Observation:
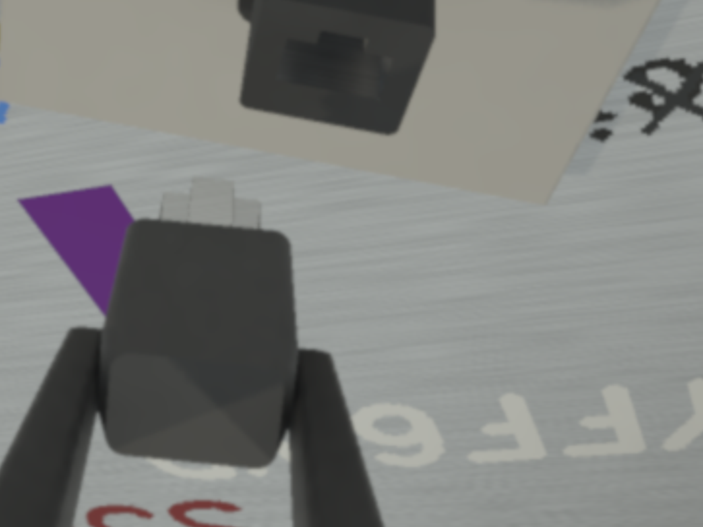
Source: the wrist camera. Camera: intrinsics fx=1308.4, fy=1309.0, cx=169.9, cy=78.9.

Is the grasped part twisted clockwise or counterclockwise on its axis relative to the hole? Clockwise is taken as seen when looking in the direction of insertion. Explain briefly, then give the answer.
Across its leading end, its midline runs from (161,216) to (257,225)
Matched to the hole, that would run from (162,211) to (257,229)
So it's rolled about 6° counterclockwise
Answer: counterclockwise

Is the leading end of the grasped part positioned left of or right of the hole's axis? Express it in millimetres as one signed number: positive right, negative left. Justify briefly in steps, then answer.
Leading end at (209,220), hole at (333,69)
Gap along the axis ≈ 7.8 mm
Pushed straight in, it lands at (217,170)
Its miss has a component of 102.8 px left
Scale that way ≈ 8.47 px/mm
Offset = 102.8 / 8.47 = 12.1 mm
Answer: -12.1

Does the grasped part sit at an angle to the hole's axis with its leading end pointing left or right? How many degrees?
3° left

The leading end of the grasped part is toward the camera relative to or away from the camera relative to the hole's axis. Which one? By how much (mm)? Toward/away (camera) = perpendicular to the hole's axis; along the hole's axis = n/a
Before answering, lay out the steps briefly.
Leading end at (209,220), hole at (333,69)
Gap along the axis ≈ 7.8 mm
Pushed straight in, it lands at (217,170)
Its miss has a component of 114.4 px away from the camera
Scale that way ≈ 5.59 px/mm
Offset = 114.4 / 5.59 = 20.5 mm
Answer: 20.5 mm away

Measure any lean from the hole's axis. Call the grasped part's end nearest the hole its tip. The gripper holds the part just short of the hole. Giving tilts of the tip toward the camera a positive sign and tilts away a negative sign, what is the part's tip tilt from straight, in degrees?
-31°

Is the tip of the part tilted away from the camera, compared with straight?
Yes
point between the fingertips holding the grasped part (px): (197,367)
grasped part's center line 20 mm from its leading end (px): (203,292)
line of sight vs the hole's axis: 46°
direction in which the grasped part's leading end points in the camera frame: [0.06, -0.28, 0.96]
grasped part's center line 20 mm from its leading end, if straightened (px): (187,364)
